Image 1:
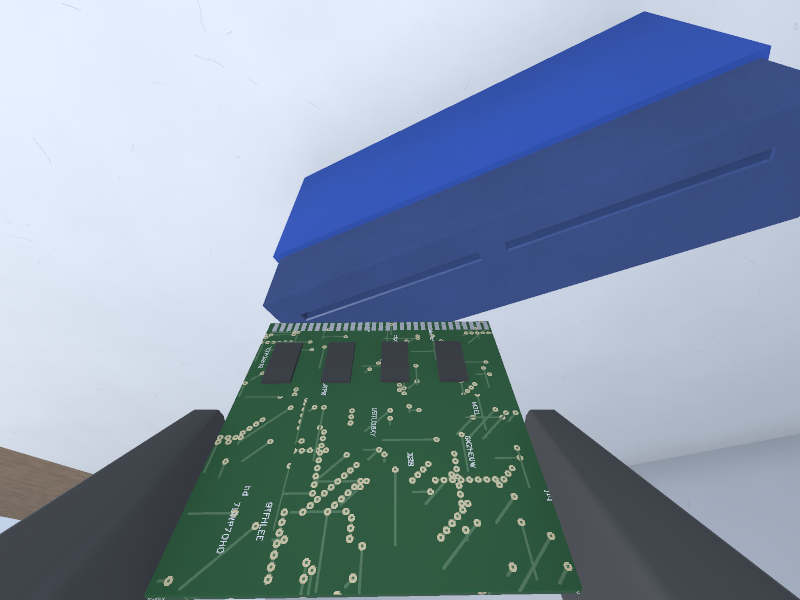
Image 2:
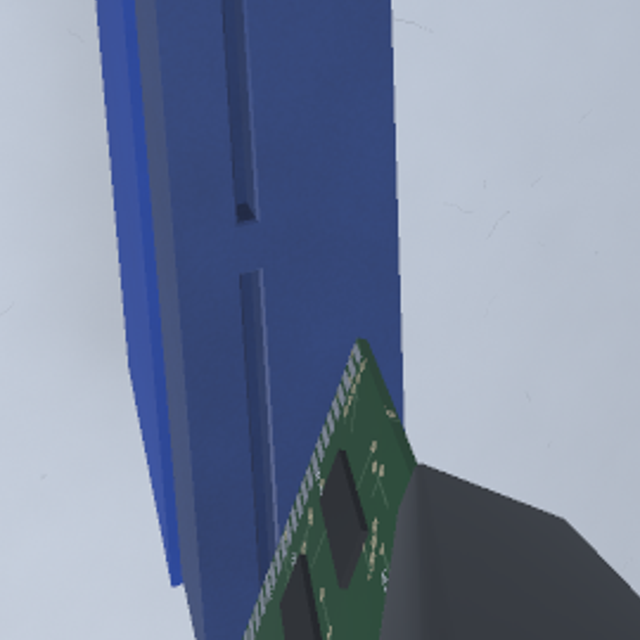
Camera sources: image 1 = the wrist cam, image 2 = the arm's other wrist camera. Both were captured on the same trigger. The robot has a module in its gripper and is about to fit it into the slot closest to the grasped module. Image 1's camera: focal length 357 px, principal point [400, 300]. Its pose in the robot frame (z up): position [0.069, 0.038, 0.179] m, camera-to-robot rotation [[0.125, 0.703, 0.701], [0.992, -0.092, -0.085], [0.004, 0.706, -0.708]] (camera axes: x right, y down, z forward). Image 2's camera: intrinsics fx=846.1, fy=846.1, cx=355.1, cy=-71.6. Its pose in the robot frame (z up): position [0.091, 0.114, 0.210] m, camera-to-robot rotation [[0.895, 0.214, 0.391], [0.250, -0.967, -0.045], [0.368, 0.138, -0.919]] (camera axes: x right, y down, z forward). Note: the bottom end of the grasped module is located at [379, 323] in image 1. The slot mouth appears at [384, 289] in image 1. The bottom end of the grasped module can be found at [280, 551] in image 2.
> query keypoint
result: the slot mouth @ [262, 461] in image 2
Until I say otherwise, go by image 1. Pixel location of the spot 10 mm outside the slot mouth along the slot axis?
[383, 311]
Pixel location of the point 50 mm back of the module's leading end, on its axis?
[370, 498]
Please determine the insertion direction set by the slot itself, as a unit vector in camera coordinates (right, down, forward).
[0.00, -0.71, 0.71]
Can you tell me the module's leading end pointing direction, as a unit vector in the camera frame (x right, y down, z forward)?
[-0.01, -0.56, 0.83]
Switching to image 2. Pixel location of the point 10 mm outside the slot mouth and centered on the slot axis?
[280, 510]
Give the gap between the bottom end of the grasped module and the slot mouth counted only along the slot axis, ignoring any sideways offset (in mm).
16.6 mm
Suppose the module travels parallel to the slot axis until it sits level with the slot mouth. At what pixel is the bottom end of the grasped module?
[250, 465]
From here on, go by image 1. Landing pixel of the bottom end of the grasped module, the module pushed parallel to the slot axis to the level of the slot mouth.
[381, 285]
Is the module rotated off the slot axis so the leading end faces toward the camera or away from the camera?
Away
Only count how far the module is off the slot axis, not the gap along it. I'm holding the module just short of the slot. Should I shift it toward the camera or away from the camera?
I should shift it away from the camera.
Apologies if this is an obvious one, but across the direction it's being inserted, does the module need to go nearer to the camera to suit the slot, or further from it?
further
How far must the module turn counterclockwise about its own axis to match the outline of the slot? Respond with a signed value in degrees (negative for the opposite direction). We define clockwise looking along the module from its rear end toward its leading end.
25
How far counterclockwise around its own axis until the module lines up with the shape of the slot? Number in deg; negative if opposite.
25
